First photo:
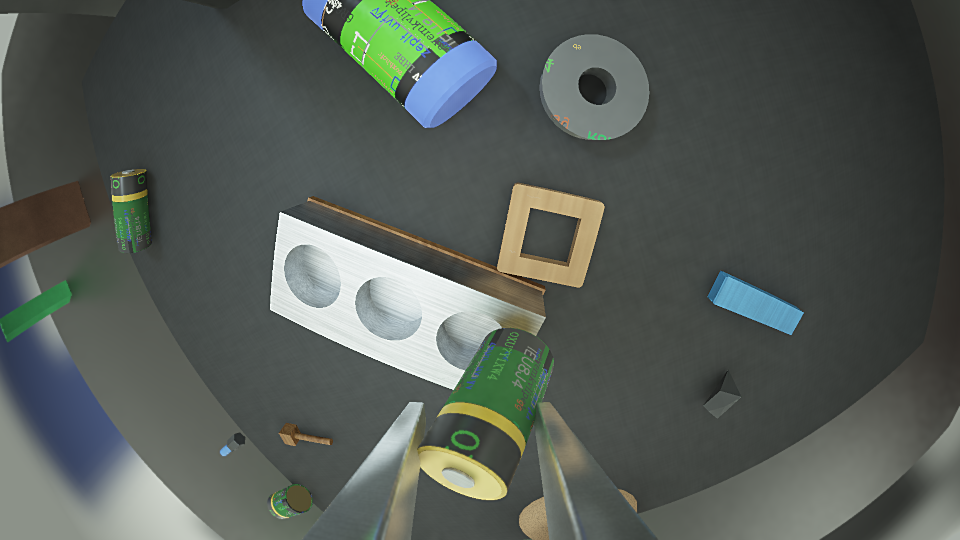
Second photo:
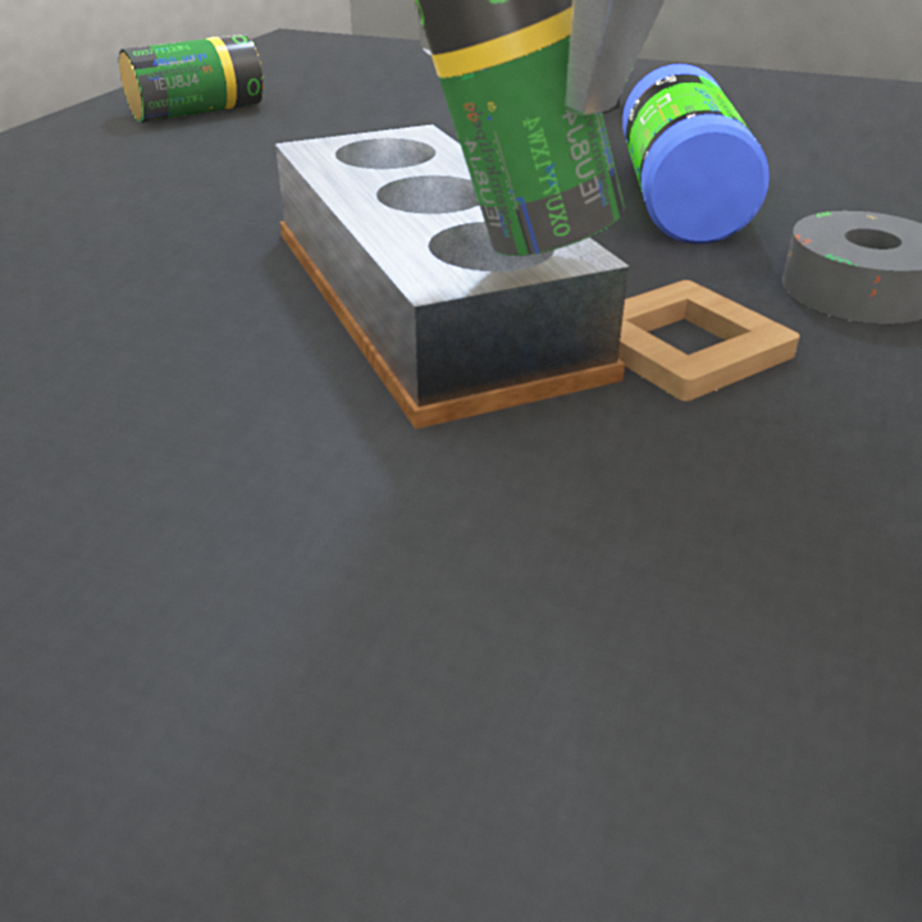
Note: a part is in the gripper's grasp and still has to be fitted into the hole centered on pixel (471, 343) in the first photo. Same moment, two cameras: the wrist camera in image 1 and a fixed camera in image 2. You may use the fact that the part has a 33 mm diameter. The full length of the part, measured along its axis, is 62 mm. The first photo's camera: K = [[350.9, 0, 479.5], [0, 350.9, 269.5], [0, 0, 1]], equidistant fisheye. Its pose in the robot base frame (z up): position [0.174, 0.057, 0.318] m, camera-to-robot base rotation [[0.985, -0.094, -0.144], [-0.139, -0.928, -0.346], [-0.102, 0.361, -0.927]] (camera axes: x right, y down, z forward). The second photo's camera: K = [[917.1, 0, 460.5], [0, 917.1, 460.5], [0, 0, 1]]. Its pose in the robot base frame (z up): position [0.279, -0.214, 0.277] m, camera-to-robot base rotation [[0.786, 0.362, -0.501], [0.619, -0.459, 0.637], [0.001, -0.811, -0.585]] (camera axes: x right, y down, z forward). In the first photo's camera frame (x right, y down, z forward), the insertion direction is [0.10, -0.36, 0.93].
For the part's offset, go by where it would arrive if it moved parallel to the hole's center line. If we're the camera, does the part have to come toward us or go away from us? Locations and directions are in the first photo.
away from us
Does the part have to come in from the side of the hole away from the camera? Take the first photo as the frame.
No
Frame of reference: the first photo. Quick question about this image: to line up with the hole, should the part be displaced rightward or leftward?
It should be displaced leftward.
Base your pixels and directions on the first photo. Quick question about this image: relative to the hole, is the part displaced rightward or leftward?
It's displaced rightward.
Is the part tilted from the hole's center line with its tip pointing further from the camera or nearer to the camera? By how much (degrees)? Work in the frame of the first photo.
11.0° nearer
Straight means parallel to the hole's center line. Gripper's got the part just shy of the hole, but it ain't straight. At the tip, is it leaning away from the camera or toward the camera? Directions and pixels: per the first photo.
Toward
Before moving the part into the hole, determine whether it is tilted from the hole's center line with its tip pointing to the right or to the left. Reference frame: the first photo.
Right
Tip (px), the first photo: (517, 356)
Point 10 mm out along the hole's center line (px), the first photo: (468, 355)
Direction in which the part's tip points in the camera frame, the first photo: [0.38, -0.48, 0.79]
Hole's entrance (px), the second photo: (491, 245)
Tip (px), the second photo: (557, 227)
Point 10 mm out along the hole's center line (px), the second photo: (492, 208)
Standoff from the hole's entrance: 10.6 mm
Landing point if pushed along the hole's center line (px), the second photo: (555, 268)
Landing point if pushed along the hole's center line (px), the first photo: (517, 343)
